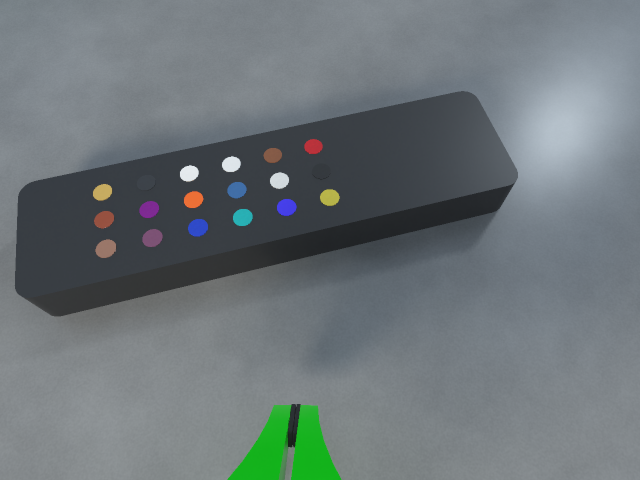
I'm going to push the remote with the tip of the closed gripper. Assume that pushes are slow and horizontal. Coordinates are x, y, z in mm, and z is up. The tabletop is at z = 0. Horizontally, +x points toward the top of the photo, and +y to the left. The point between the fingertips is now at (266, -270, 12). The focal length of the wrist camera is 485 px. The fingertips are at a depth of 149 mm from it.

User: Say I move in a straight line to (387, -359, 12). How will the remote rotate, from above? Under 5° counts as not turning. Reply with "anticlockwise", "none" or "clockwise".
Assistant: anticlockwise

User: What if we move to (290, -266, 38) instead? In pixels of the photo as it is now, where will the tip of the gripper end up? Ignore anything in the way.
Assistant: (277, 306)
